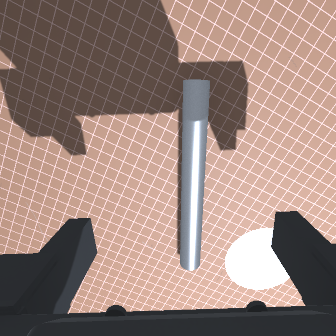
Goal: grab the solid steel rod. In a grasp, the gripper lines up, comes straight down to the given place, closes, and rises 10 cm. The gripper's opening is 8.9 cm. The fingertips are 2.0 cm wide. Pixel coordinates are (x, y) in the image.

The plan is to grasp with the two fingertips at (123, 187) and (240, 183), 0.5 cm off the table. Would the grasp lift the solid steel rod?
Yes
